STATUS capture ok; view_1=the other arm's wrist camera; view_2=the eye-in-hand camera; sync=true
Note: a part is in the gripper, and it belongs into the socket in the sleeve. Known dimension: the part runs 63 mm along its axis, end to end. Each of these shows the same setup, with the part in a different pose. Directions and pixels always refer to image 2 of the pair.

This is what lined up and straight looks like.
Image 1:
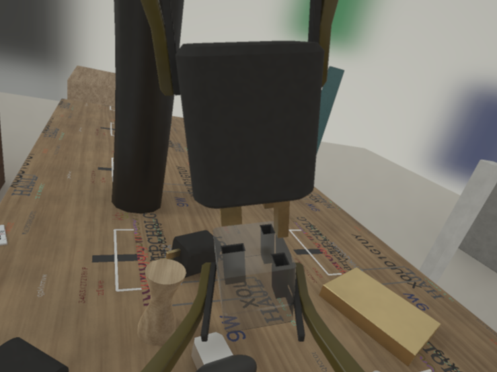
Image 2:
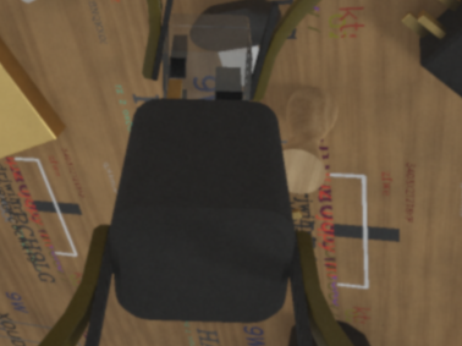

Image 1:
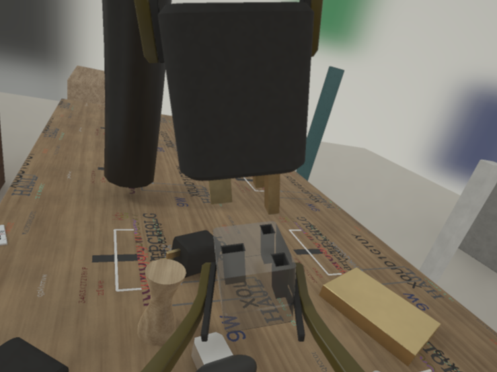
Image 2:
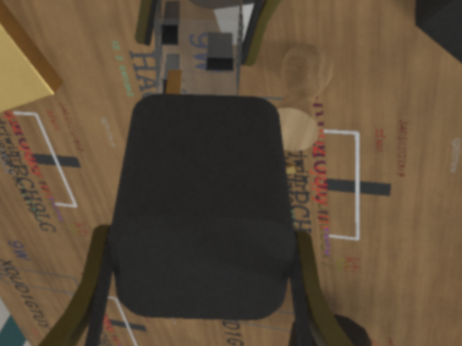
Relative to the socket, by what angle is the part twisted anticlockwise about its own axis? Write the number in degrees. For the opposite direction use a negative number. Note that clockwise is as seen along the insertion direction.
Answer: 0
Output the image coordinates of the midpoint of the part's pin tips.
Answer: (206, 106)
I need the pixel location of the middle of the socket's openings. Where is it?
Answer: (197, 63)
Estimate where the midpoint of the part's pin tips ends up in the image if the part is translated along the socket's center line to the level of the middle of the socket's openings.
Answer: (207, 67)
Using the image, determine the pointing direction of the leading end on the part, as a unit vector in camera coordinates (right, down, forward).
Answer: [0.02, -0.64, 0.77]
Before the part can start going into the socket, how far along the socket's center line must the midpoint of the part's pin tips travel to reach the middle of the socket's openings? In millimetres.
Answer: 21.3 mm

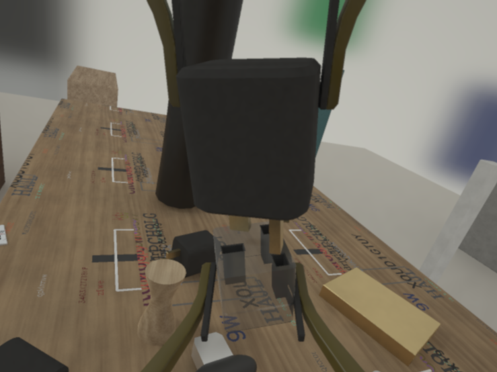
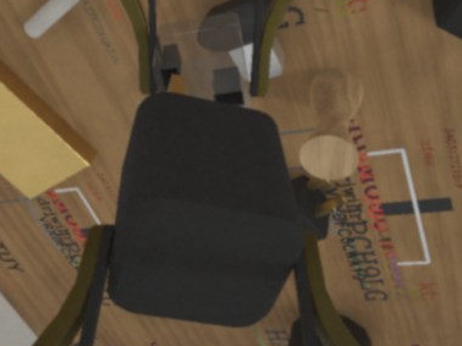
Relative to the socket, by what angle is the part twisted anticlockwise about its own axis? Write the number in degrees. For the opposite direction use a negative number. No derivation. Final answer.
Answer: -25
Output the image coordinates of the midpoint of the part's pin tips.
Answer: (196, 118)
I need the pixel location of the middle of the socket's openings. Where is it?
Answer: (206, 103)
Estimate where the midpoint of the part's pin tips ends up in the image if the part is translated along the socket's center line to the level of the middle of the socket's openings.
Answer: (196, 107)
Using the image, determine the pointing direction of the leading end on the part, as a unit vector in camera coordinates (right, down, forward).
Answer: [-0.03, -0.57, 0.82]
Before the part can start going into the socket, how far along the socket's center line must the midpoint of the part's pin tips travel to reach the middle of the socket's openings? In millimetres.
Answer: 6.3 mm
